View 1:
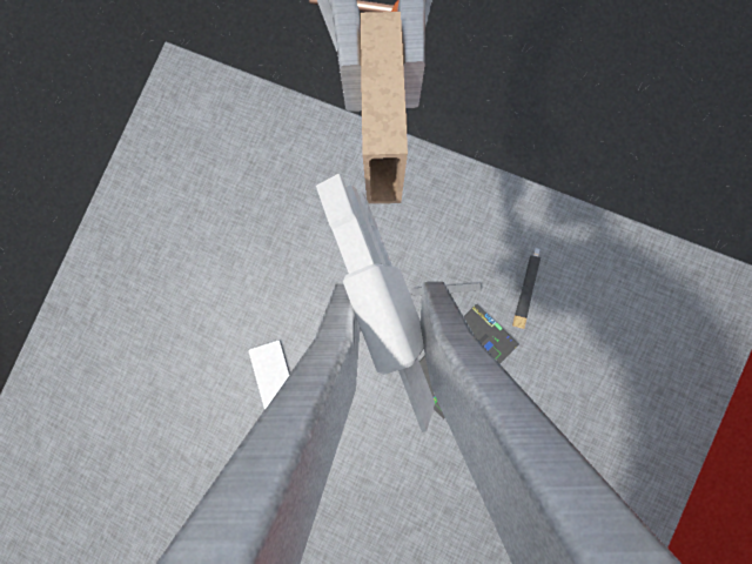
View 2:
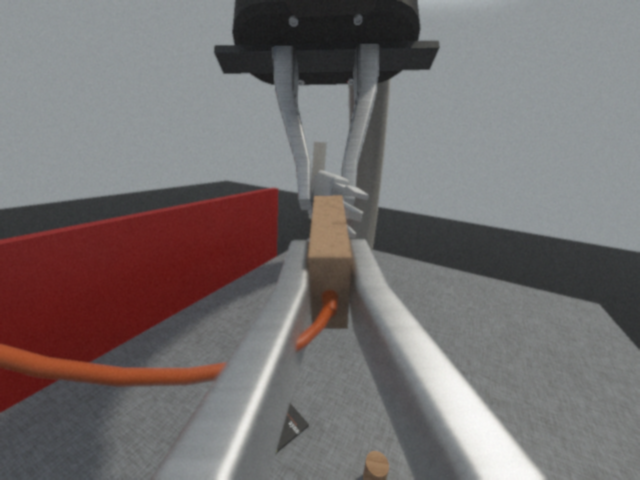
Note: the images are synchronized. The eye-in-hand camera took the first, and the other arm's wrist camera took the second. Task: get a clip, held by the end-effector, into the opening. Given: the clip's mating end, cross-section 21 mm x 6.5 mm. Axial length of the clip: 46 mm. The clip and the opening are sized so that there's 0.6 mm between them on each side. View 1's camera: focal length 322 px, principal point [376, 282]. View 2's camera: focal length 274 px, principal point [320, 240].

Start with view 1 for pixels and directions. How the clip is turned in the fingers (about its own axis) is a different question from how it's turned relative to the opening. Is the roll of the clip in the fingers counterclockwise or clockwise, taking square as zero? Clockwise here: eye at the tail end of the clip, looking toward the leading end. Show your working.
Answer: Across its leading end, its midline runs from [332, 195] to [353, 184]
Square in the fingers, that would run from [330, 194] to [354, 186]
So it's rolled about 17° counterclockwise
So: counterclockwise

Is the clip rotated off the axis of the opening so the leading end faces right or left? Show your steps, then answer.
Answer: Leading end at [342, 190]
30 mm back along its center line: [383, 296]
If it were straight, that would be at [342, 302]
The difference has a component of 41.0 px right
At about 4.03 px/mm, that's 41.0 / 4.03 = 10.2 mm
Its tail end leans asin(10.2 / 30) = 20° that way, so its leading end points left
So: left

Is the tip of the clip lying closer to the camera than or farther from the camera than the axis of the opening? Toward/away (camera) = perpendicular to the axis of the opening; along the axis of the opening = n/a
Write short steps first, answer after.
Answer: View 1: leading end at [342, 190], opening at [384, 182]
View 2: leading end at [355, 215], opening at [328, 225]
Let g be the gap along the axis, d the offset away from view 1's camera, and s the offset to the right in view 1
s ≈ -11.3 mm
In view 1 it looks 1.6 mm out along the axis: 0.86 g + 0.5 d + 0.04 s = 1.6
In view 2 it looks 3.5 mm out along the axis: 0.45 g - 0.89 d - 0.02 s = 3.5
Solving: g = 3.5 mm, d = -1.9 mm
So: closer

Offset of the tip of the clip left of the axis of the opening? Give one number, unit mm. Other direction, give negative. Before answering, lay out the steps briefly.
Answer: Leading end at [342, 190], opening at [384, 182]
Gap along the axis ≈ 3.4 mm
Pushed straight in, it lands at [342, 178]
Its miss has a component of 41.8 px left
Scale that way ≈ 3.71 px/mm
Offset = 41.8 / 3.71 = 11.3 mm
So: 11.3

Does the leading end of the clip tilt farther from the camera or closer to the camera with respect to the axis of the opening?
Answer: closer

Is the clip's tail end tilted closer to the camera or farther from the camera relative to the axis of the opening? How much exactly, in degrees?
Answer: farther, 7°

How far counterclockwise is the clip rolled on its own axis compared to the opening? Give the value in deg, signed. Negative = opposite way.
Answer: 18

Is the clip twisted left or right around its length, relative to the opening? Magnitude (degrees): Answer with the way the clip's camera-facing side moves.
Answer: left, 18°

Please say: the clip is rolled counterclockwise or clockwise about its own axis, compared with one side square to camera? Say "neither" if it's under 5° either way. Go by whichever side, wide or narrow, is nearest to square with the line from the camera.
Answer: counterclockwise
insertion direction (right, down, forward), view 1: [-0.02, -0.97, 0.23]
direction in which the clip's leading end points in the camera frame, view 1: [-0.36, -0.93, 0.09]
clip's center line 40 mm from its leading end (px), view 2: [323, 195]
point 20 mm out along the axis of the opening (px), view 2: [327, 206]
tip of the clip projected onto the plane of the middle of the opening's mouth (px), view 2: [356, 219]
